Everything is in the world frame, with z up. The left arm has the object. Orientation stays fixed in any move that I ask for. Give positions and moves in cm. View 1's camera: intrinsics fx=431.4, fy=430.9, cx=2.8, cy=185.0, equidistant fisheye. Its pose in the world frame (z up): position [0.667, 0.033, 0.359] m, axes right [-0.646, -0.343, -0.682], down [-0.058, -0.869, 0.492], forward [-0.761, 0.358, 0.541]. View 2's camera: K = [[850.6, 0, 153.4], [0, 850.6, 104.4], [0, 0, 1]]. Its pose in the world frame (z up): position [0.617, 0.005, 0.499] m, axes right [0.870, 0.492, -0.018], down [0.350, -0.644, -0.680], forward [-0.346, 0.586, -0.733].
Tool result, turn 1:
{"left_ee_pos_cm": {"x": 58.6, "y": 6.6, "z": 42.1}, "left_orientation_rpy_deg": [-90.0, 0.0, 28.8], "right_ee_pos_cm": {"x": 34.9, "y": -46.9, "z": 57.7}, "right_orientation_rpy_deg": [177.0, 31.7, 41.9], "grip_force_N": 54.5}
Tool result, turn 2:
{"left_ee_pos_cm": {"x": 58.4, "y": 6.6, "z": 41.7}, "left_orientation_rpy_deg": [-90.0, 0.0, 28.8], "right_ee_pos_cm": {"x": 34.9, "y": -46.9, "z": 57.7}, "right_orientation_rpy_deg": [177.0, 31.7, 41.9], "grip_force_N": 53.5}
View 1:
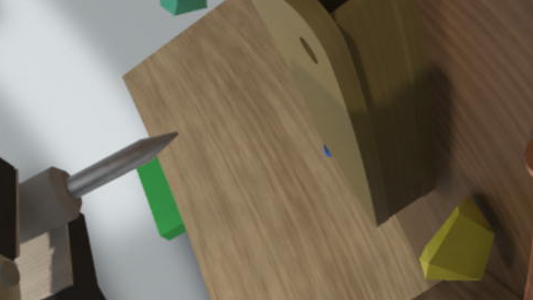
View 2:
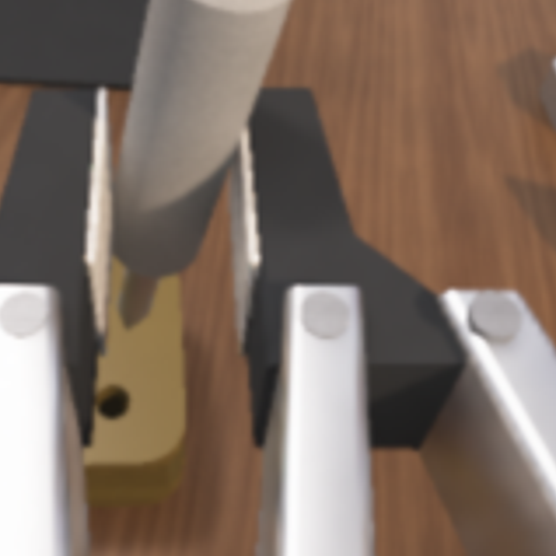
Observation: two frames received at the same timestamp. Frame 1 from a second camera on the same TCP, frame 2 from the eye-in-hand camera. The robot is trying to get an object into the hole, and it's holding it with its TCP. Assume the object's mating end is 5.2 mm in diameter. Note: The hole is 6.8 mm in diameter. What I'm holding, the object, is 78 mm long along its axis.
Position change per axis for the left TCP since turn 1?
{"x": -0.2, "y": 0.0, "z": -0.4}
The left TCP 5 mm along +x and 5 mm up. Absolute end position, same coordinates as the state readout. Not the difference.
{"x": 58.9, "y": 6.6, "z": 42.2}
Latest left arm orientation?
[-90.0, 0.0, 28.8]
